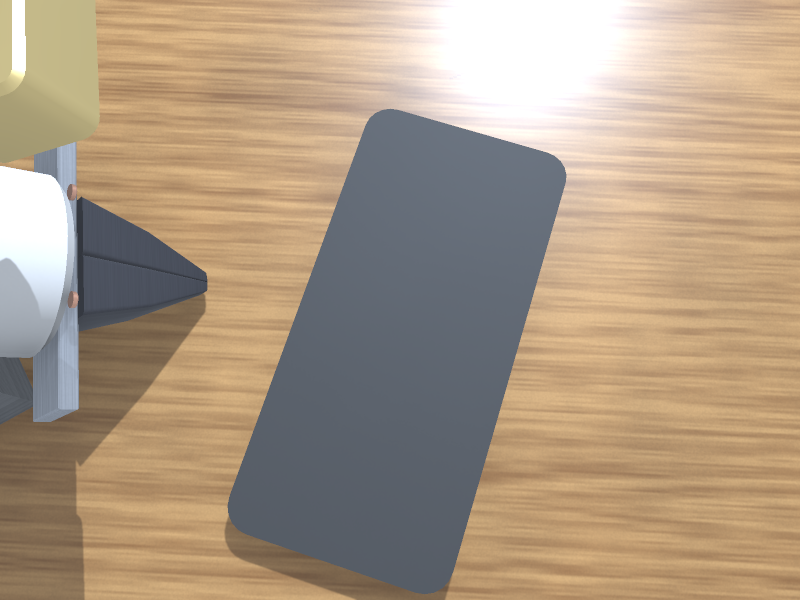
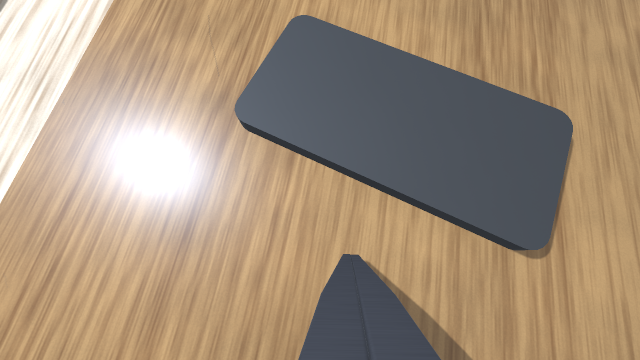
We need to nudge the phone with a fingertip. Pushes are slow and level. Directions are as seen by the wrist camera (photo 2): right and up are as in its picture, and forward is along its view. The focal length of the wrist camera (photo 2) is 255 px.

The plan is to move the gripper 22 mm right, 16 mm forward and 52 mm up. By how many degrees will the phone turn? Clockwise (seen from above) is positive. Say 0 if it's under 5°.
0

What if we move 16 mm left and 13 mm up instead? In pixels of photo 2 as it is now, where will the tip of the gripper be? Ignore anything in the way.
(314, 229)

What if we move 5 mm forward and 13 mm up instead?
(348, 227)
